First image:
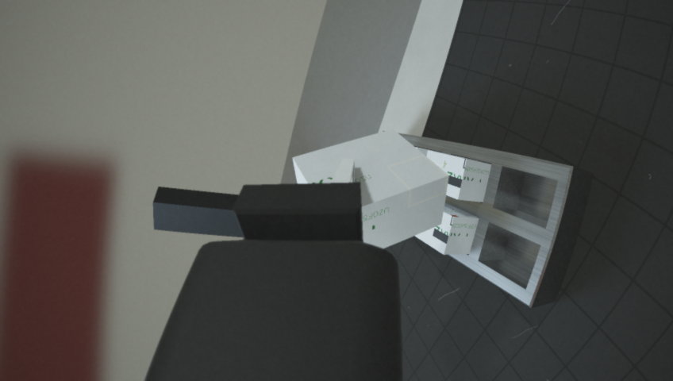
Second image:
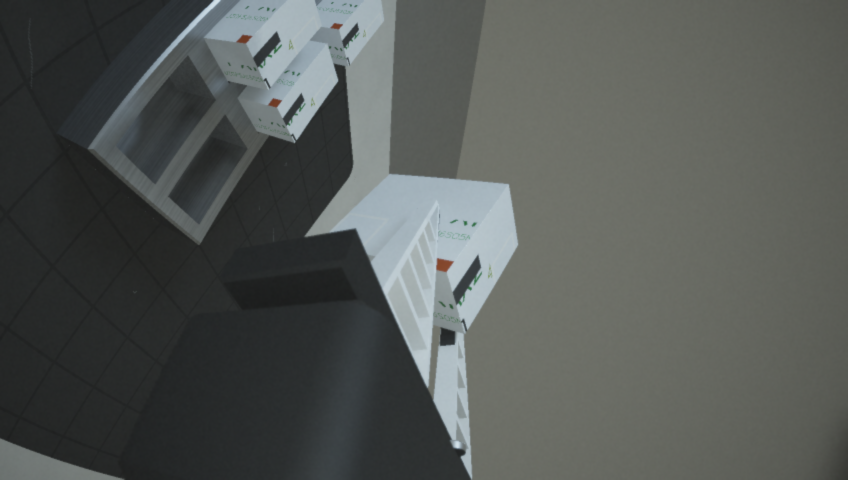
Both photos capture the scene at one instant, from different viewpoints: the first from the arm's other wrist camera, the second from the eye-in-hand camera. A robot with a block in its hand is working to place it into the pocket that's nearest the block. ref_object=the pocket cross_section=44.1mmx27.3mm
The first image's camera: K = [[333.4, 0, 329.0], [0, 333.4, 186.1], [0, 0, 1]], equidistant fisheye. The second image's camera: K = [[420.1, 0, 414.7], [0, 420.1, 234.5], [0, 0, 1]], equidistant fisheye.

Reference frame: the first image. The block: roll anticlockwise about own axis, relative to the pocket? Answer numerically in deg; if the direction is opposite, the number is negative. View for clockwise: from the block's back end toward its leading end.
-21

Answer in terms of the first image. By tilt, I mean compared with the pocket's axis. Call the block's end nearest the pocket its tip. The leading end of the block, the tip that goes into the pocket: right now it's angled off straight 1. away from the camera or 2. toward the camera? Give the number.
2

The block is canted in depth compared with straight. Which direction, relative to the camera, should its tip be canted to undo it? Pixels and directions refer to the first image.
Away from the camera

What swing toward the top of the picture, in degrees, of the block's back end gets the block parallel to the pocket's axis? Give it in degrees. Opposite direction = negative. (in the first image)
+23

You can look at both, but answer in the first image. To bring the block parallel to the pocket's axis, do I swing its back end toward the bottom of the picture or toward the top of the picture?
up
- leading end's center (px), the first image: (416, 174)
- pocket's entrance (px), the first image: (523, 195)
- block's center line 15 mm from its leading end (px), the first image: (387, 184)
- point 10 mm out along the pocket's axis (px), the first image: (513, 193)
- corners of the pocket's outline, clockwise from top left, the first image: (502, 165), (557, 180), (545, 228), (492, 207)
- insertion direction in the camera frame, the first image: [0.93, 0.10, 0.34]
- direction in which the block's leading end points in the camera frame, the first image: [0.93, -0.30, 0.24]
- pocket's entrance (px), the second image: (210, 170)
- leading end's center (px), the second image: (367, 233)
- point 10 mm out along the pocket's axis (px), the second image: (225, 176)
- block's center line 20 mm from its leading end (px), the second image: (411, 241)
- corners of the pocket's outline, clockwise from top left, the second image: (225, 114), (247, 148), (199, 224), (167, 196)
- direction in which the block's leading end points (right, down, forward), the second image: [-0.81, -0.14, 0.56]
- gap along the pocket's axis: 0.0806 m
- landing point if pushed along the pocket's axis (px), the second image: (213, 172)
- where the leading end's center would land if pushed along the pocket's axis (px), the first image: (523, 191)

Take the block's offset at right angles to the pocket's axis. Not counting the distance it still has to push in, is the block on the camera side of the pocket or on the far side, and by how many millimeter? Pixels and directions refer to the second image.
On the far side, 2.4 mm.
